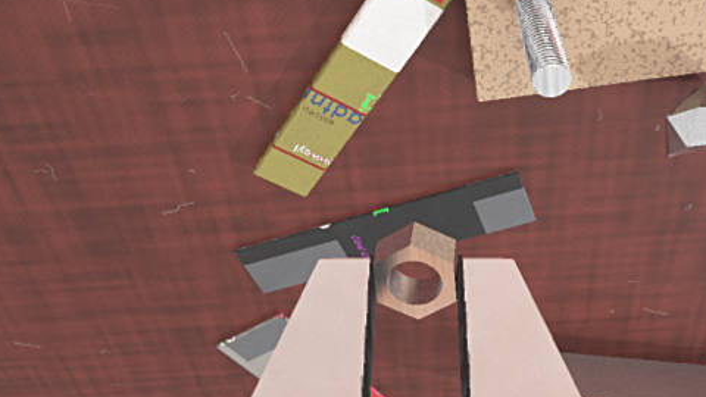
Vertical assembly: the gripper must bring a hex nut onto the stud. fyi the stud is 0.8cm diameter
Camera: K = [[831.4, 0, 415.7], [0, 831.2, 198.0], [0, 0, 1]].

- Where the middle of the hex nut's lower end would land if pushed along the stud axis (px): (414, 115)
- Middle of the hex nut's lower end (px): (418, 258)
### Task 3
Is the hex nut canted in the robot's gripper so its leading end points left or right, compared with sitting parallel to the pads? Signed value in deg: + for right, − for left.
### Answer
5
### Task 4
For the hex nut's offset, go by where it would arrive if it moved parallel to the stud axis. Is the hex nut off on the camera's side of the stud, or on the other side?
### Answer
the other side
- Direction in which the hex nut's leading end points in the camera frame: [0.09, -0.53, 0.84]
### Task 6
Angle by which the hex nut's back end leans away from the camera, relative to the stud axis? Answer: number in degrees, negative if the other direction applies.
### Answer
-10
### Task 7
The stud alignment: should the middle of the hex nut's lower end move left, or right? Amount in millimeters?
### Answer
Right, 28 mm
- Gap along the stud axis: 40 mm
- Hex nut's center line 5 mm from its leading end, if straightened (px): (419, 280)
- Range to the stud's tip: 16.7 cm
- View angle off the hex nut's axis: 37°
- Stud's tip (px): (552, 81)
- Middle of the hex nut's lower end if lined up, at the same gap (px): (587, 222)
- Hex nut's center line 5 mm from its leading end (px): (415, 276)
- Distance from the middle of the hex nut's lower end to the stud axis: 28 mm
